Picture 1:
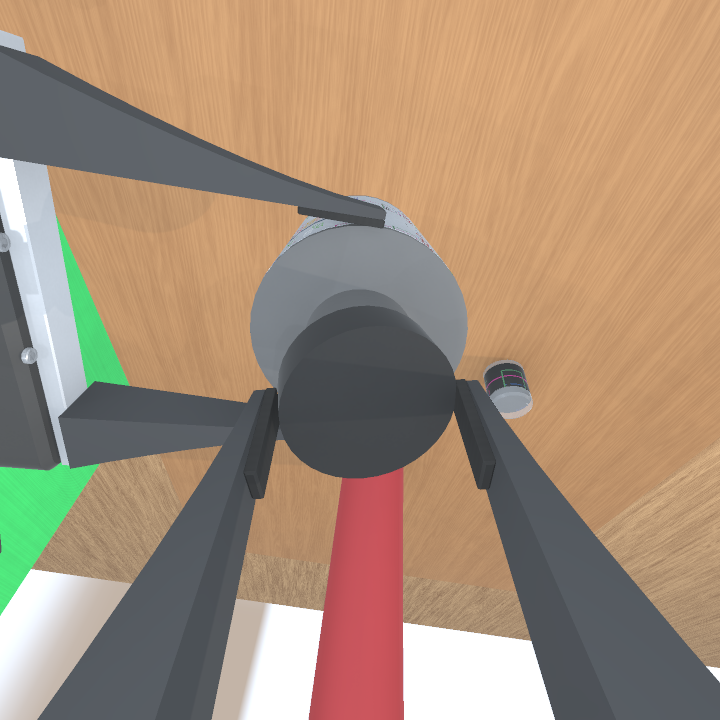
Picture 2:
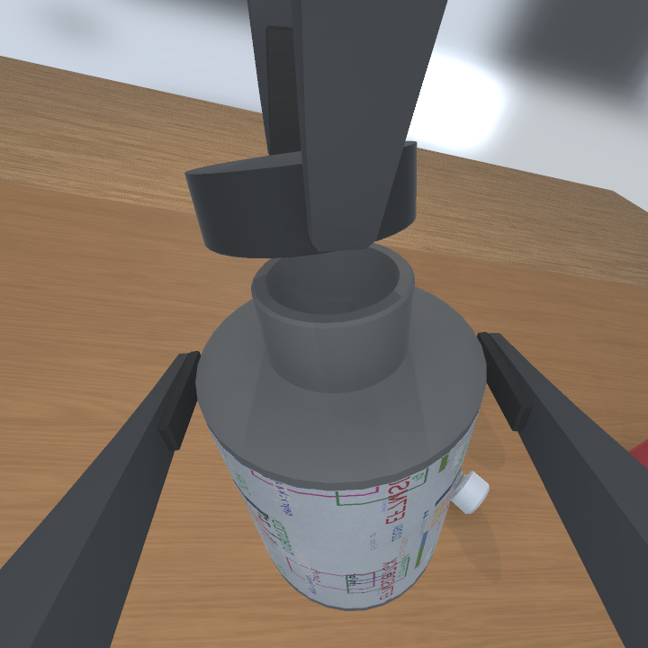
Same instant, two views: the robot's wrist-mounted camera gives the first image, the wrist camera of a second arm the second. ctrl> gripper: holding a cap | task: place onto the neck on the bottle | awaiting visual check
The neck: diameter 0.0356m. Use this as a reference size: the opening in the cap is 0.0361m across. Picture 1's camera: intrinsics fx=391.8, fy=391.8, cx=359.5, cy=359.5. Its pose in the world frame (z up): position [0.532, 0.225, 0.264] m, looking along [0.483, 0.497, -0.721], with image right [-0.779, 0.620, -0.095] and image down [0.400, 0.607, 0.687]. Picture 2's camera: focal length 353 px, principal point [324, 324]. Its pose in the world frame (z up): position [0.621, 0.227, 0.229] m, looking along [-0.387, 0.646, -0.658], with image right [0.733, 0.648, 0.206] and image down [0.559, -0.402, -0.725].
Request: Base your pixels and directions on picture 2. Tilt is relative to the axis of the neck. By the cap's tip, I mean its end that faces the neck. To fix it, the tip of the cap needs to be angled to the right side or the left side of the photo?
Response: It needs to be angled to the left side.
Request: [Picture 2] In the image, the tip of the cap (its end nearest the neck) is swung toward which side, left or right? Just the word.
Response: right
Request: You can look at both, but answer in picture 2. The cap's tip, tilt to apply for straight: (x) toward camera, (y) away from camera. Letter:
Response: y
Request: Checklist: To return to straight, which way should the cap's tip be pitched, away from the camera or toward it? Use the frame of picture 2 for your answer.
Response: The tip should be pitched 10° away from the camera.
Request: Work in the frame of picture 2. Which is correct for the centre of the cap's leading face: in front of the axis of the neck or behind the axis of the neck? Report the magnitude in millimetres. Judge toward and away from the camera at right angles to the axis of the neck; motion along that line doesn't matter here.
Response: 0.6 mm in front
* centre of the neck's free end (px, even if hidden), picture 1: [359, 371]
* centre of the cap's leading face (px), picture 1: [360, 382]
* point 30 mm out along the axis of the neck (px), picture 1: [361, 440]
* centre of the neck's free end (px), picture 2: [331, 273]
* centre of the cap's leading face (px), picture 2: [309, 224]
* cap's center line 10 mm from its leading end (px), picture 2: [302, 169]
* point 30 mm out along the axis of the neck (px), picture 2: [320, 116]
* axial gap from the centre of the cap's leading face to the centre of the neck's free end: 11.9 mm
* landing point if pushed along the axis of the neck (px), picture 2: [315, 276]
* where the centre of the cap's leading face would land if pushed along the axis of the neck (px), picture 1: [359, 359]
